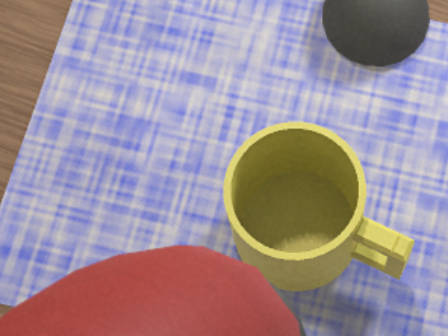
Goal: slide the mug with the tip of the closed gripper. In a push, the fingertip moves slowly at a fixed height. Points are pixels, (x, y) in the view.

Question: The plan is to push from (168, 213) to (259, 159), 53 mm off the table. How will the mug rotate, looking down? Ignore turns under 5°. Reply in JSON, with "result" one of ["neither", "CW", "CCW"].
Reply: {"result": "CW"}

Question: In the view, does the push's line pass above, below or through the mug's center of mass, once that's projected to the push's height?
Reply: Above it
